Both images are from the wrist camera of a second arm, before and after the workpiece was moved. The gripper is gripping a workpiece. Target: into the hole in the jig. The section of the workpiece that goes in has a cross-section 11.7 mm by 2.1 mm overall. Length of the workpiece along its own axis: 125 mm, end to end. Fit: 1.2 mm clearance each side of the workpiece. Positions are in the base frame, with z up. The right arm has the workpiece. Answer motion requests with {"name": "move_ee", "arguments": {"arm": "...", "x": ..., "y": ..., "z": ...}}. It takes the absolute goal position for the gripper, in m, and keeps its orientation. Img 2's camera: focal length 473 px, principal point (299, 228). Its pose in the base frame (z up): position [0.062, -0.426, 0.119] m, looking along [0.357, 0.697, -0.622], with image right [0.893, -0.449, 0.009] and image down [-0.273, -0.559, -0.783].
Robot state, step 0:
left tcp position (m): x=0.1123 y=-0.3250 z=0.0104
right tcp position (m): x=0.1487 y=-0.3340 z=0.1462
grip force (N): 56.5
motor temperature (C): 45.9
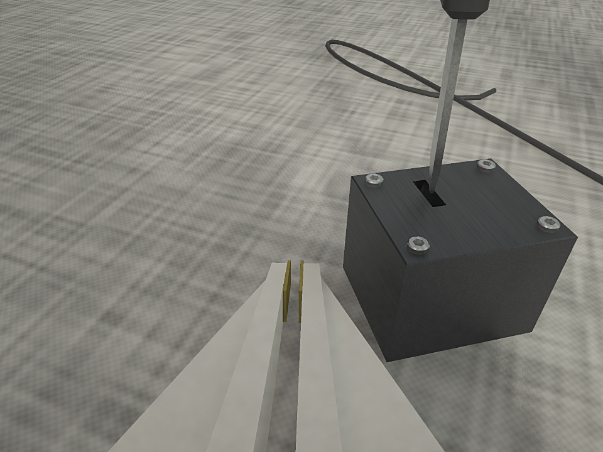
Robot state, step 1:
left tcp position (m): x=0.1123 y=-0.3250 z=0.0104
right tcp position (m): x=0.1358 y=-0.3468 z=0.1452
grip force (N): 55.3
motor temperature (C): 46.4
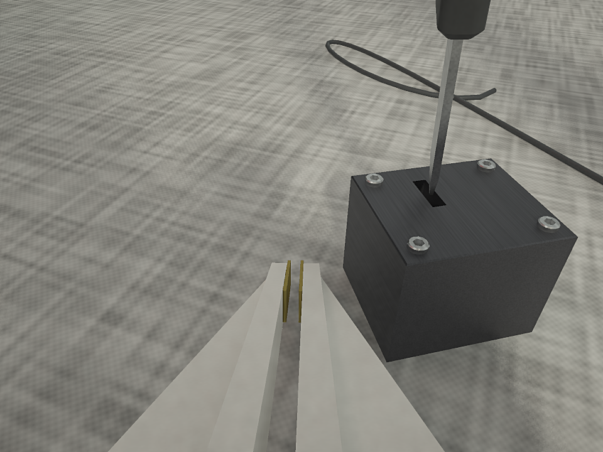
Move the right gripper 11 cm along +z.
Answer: {"name": "move_ee", "arguments": {"arm": "right", "x": 0.1358, "y": -0.3468, "z": 0.2552}}
